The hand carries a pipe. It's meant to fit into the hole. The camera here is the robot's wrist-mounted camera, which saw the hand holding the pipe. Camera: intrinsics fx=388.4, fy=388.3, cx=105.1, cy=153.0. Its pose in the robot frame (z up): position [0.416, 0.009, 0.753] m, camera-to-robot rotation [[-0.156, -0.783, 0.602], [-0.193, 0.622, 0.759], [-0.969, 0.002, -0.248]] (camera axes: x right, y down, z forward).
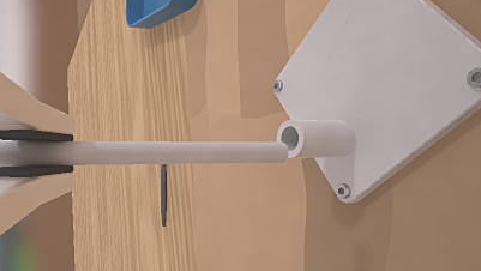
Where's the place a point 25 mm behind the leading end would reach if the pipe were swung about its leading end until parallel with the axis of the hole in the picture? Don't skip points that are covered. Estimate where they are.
[228, 152]
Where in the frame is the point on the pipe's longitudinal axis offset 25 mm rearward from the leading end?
[229, 152]
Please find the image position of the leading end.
[281, 152]
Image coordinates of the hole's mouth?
[289, 138]
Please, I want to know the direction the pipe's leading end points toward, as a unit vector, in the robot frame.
[0.02, 0.02, -1.00]
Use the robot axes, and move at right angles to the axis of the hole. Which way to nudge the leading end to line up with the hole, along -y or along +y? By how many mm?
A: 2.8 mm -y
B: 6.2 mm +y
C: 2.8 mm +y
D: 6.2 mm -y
C
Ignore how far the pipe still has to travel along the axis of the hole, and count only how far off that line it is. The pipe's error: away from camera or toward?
Toward the camera.
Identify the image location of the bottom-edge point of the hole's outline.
[289, 151]
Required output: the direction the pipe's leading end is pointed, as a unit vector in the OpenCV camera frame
[0.96, 0.00, 0.27]
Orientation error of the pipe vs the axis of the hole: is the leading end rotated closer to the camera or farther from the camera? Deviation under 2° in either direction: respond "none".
none
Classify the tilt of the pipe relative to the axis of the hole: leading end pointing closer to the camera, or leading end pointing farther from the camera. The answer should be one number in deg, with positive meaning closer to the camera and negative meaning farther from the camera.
-1
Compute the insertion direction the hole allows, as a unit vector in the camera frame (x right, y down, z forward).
[0.97, 0.00, 0.25]
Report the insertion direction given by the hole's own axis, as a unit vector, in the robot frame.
[0.00, 0.00, -1.00]
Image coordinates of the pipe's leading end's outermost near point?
[288, 152]
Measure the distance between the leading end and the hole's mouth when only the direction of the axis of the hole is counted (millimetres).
11.2
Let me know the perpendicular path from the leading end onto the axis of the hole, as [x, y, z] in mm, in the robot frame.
[10.1, 2.8, 0.0]
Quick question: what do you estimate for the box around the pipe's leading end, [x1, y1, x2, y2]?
[274, 142, 288, 162]
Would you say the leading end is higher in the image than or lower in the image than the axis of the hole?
Lower
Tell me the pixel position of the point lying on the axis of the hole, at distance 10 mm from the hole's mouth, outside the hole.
[270, 138]
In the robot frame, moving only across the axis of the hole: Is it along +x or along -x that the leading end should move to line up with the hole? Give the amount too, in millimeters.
10.1 mm +x
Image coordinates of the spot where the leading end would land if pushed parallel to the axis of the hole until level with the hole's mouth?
[303, 152]
